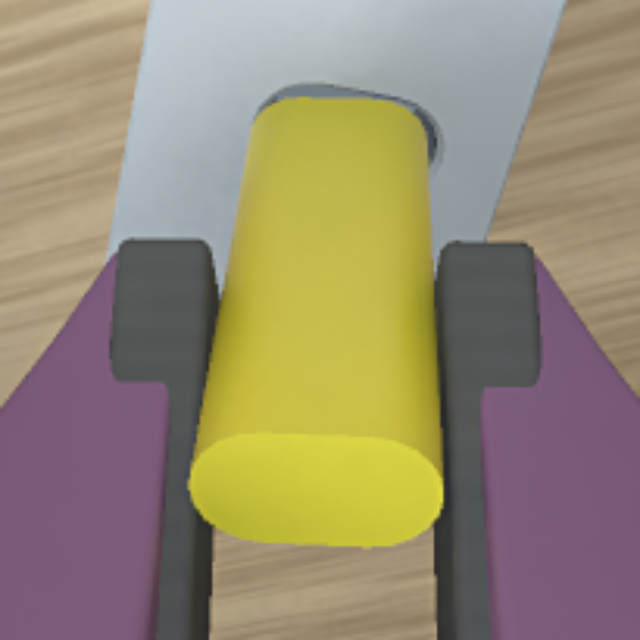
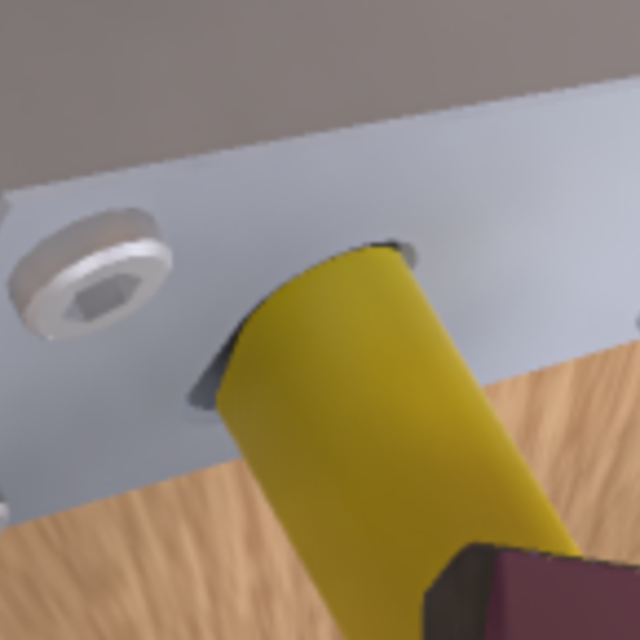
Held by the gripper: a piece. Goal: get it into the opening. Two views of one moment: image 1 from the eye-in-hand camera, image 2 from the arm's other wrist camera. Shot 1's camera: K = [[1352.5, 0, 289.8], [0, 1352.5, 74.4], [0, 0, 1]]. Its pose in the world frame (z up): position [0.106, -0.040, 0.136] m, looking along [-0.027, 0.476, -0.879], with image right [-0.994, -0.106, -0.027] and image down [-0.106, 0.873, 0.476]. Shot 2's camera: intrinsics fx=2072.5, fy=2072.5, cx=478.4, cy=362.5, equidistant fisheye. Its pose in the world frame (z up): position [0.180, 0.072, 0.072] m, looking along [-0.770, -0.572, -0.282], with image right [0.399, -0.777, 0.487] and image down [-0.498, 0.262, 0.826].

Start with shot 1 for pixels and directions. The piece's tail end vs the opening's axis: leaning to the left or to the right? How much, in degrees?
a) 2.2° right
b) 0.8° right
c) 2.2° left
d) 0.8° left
c
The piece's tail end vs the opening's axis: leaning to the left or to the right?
left
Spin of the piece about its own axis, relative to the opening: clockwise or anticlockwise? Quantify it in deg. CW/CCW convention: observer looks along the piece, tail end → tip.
anticlockwise, 12.1°
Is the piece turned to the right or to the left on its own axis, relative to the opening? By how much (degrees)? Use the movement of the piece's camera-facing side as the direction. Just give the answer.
left, 12.1°
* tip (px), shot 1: (338,144)
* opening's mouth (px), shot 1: (347,142)
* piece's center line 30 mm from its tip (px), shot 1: (322,385)
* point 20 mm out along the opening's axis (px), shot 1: (350,286)
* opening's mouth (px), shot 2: (297,337)
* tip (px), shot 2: (307,336)
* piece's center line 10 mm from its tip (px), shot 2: (404,504)
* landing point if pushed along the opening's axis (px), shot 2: (303,329)
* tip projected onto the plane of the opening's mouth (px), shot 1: (337,141)
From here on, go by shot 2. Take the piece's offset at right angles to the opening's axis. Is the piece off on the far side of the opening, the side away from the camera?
No
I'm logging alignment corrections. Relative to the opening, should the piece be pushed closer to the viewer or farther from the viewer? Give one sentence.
It should be pushed farther from the viewer.
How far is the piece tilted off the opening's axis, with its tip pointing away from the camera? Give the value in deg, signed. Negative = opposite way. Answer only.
2.2
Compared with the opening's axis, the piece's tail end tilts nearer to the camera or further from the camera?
nearer
